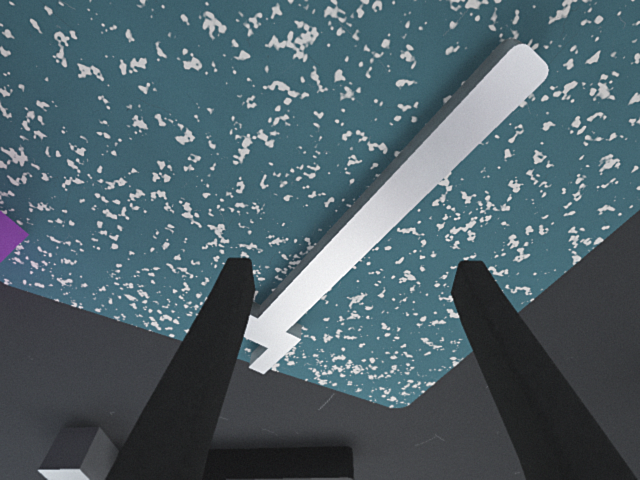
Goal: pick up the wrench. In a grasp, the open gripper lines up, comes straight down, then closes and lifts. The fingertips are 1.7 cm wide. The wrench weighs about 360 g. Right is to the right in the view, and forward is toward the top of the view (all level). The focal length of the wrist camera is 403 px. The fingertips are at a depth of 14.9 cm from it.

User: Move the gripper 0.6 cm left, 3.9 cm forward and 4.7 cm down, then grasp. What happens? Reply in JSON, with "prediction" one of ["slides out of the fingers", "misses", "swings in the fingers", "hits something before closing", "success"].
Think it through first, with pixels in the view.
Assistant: Open fingertips: (247, 126) and (430, 127)
Their height above the table: 0.3 cm
Way in: a finger hits the wrench at (433, 154).
Answer: {"prediction": "hits something before closing"}

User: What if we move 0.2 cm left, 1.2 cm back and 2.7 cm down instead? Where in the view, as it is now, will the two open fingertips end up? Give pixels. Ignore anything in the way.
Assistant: (261, 256) and (429, 258)

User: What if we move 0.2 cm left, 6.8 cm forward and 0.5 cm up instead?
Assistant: (218, 93) and (505, 94)

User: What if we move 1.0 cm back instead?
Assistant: (256, 295) and (449, 298)

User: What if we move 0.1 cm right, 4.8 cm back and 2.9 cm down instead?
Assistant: (274, 309) and (423, 311)

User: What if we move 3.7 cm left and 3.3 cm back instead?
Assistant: (173, 332) and (349, 335)

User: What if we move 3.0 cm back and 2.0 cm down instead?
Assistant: (266, 296) and (430, 298)
